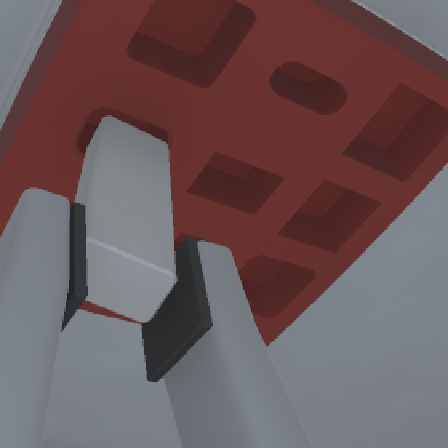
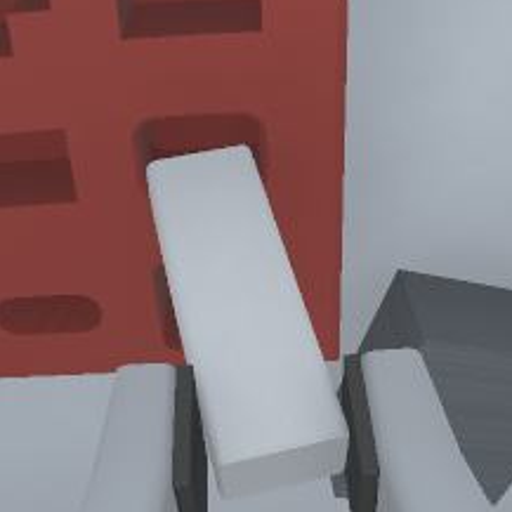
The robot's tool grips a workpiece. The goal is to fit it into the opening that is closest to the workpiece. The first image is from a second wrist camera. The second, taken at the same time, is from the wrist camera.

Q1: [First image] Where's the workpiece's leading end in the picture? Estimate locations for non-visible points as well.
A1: (127, 148)

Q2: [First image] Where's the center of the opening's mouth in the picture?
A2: (122, 144)

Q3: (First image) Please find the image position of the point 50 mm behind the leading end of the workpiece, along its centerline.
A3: (118, 258)

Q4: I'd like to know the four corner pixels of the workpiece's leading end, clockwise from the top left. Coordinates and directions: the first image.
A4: (106, 115), (168, 144), (147, 180), (86, 152)

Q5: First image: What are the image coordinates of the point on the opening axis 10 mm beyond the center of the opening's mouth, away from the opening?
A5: (125, 169)

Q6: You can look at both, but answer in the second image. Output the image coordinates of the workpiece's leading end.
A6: (199, 176)

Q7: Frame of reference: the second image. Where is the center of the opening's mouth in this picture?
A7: (200, 157)

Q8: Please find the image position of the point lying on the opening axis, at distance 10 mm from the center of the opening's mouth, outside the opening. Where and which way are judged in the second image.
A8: (199, 189)

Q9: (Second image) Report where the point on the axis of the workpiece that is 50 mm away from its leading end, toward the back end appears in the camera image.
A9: (270, 421)

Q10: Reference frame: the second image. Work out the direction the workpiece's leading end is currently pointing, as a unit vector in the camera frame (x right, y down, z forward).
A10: [-0.30, -0.76, 0.58]

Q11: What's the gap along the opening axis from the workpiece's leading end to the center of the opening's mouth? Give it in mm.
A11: 3.6 mm

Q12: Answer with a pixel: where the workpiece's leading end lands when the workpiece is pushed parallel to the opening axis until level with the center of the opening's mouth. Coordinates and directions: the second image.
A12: (200, 165)

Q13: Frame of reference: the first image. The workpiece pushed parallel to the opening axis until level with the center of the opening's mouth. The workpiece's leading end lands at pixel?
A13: (126, 139)

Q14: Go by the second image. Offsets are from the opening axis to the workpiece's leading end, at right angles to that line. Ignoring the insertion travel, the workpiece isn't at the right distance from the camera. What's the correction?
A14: Bring it closer to the camera.

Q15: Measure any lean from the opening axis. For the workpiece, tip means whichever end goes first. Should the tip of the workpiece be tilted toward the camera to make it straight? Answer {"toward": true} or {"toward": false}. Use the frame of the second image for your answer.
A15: {"toward": false}

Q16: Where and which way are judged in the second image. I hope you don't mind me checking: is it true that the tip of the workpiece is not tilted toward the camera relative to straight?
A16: No

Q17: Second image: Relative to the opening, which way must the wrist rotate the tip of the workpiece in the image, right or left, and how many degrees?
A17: Right, 13 degrees

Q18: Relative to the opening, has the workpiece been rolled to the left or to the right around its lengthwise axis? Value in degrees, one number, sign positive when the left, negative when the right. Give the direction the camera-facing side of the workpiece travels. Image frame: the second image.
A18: 0

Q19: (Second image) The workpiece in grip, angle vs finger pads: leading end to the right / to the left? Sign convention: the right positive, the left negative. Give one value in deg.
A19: -11
